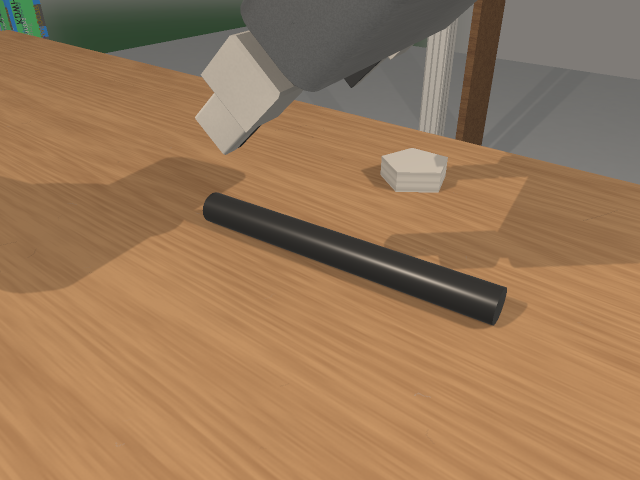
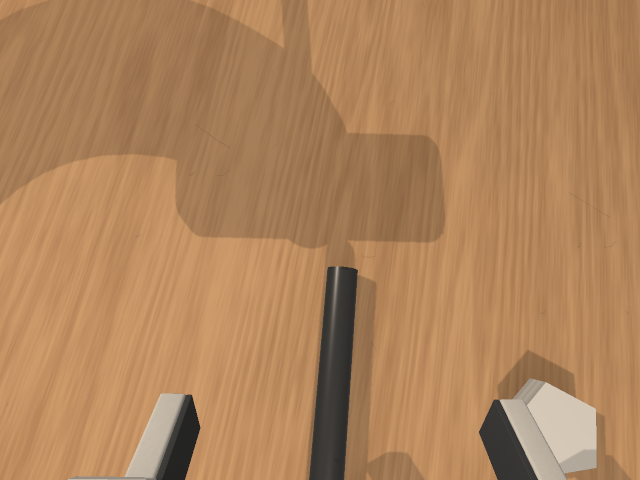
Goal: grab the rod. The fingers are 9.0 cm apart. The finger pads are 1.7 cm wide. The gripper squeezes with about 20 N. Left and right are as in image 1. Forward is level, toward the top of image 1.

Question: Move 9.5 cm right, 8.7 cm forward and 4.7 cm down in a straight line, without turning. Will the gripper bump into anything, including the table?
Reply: No.
